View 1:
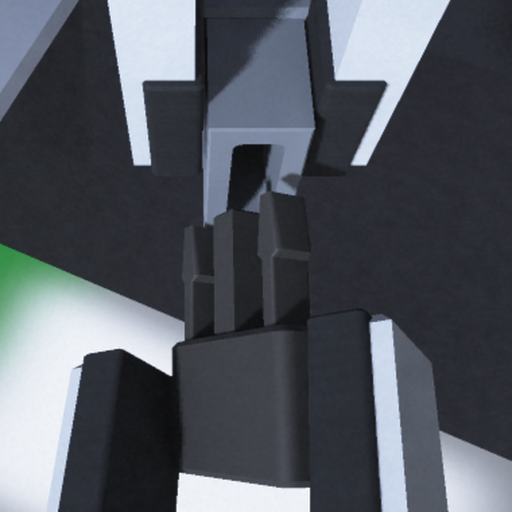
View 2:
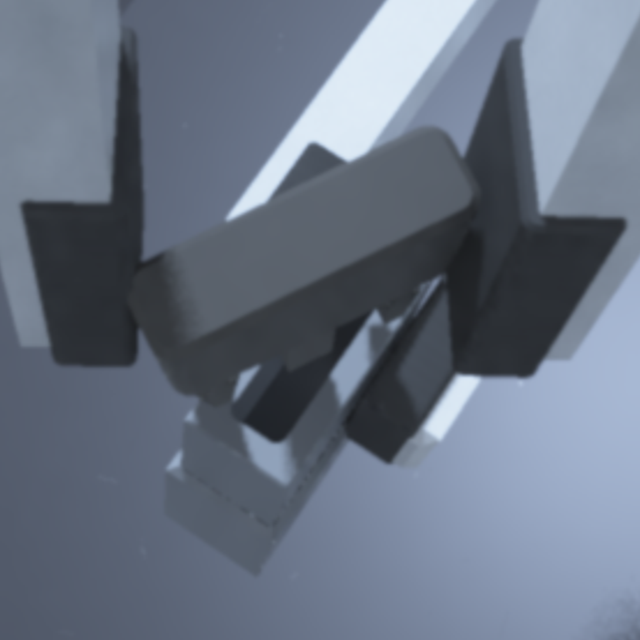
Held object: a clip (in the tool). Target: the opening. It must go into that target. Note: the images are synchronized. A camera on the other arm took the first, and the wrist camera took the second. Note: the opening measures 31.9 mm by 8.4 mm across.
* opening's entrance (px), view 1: (251, 193)
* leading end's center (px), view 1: (240, 214)
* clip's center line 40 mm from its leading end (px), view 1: (245, 452)
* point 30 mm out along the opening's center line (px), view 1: (259, 361)
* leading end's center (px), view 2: (297, 337)
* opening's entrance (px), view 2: (318, 337)
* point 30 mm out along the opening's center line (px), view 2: (355, 237)
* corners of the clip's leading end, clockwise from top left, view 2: (189, 359), (379, 266), (405, 315), (214, 408)
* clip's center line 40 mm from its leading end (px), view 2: (301, 250)
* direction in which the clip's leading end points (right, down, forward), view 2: [0.06, 0.15, 0.99]
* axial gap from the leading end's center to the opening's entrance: 2.8 mm
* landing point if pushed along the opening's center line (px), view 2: (295, 345)
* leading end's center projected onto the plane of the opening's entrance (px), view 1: (239, 200)

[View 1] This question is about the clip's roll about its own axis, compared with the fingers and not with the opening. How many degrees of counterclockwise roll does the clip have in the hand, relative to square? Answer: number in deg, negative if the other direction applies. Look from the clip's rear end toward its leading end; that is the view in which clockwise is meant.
27

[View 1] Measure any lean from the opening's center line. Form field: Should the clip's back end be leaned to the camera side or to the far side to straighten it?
The back end should be leaned 11° to the camera side.

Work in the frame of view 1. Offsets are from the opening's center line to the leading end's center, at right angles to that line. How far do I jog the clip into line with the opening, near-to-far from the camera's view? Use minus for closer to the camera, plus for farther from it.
-2.5 mm

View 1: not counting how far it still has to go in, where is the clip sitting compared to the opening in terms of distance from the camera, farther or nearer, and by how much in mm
farther, 2.5 mm

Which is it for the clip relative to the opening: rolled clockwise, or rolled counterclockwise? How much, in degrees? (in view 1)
clockwise, 30 degrees

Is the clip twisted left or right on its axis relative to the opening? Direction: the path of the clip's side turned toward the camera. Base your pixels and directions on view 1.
right

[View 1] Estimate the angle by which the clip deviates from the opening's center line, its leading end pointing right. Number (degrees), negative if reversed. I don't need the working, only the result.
1

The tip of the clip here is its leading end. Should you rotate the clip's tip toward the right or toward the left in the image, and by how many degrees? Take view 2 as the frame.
Toward the left, 3°

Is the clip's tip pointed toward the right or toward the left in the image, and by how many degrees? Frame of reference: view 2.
Toward the right, 3°
